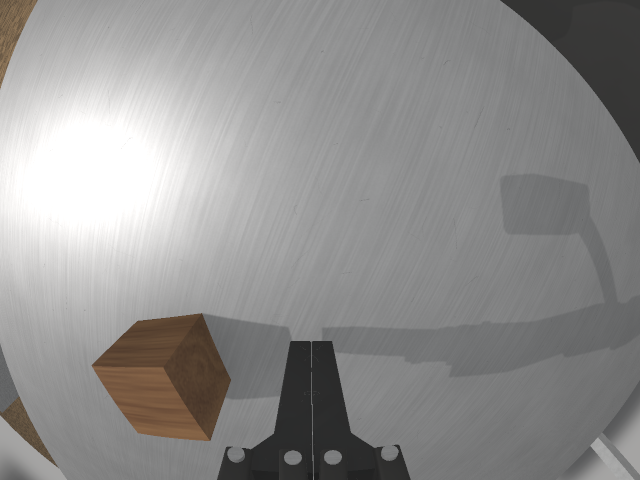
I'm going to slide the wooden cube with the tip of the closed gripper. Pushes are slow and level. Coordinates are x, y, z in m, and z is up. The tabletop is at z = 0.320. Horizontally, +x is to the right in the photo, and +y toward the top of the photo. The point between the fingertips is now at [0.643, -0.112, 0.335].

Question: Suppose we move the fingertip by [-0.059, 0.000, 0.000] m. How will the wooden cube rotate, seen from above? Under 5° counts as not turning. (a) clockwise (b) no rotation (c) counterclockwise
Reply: c
